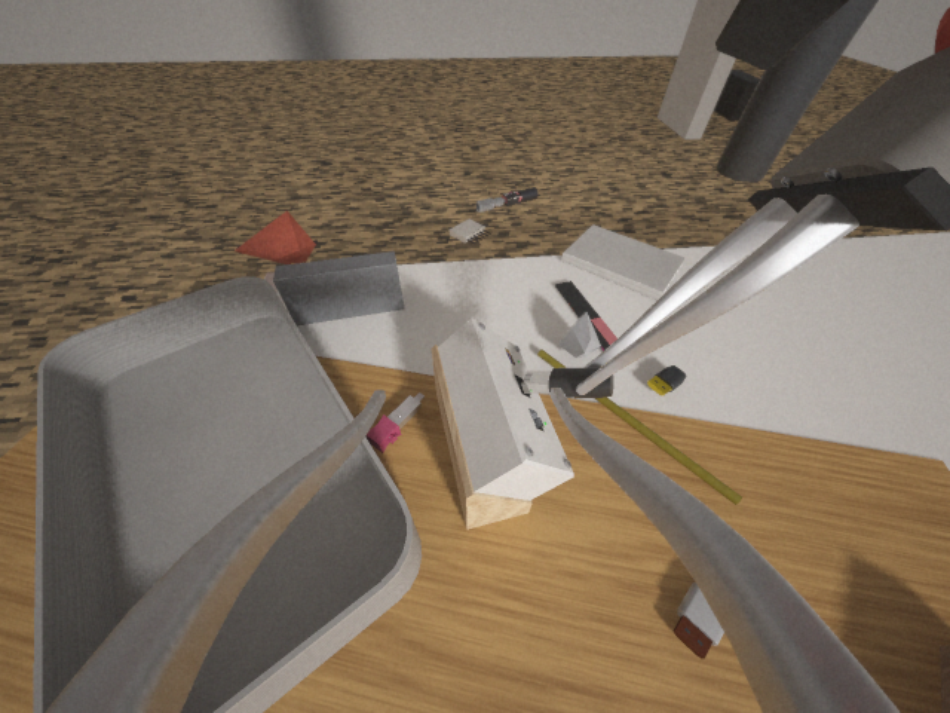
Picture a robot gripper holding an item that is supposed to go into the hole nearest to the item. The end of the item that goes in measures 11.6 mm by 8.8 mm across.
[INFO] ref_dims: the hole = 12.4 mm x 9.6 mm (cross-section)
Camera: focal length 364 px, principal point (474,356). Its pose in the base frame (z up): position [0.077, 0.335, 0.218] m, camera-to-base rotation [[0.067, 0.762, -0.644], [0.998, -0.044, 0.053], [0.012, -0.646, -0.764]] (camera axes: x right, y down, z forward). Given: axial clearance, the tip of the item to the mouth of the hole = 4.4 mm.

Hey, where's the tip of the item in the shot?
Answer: (525,382)

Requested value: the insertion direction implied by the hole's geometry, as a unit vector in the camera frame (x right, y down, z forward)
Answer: [-0.72, 0.57, 0.40]

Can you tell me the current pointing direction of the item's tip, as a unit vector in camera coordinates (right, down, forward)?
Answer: [-0.89, 0.02, 0.46]

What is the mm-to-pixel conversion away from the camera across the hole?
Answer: 0.6

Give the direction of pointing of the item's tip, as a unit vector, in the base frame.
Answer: [-0.34, -0.86, -0.37]

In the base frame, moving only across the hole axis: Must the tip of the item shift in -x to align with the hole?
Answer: yes

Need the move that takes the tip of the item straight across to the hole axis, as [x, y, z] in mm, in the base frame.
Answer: [-2.2, 2.5, -3.1]

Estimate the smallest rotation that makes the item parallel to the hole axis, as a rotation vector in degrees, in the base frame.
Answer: [19, -17, 22]

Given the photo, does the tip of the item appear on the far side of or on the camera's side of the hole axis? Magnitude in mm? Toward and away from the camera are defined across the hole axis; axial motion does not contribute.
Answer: Can't tell exactly from this view: somewhere between 11 mm to the camera's side and 0 mm. I'd look again from closer, or from another side.

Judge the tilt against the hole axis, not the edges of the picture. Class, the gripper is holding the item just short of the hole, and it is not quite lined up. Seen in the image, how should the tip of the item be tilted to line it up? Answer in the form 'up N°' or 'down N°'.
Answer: down 34°

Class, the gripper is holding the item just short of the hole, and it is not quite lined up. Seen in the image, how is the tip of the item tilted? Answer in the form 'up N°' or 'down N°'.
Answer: up 34°

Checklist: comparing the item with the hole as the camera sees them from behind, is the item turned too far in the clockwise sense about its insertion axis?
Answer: Yes

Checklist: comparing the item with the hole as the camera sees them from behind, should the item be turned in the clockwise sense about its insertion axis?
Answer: No
